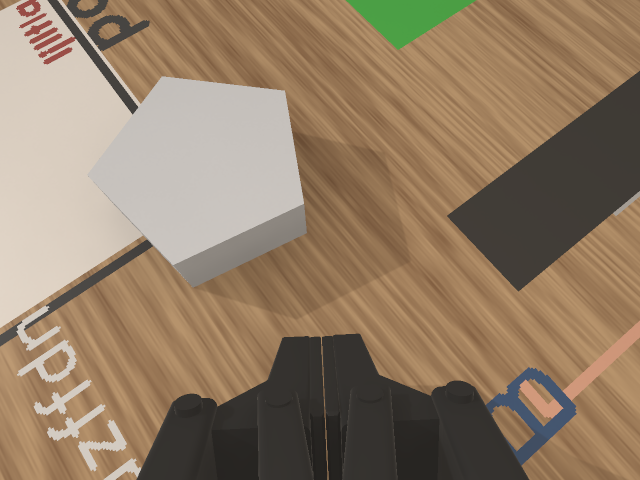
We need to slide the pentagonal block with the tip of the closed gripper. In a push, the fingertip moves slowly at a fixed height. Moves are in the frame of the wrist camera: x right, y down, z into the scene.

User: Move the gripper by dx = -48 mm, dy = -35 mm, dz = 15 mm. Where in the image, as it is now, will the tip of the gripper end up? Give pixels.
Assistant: (135, 220)

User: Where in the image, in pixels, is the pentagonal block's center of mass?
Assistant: (210, 175)

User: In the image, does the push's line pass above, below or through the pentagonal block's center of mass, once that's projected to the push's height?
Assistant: Below it

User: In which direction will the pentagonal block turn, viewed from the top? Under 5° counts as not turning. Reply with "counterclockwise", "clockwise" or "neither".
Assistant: clockwise

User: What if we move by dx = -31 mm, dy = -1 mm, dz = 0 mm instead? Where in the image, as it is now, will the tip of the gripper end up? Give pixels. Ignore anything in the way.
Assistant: (188, 370)

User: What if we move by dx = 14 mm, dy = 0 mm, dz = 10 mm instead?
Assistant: (378, 363)
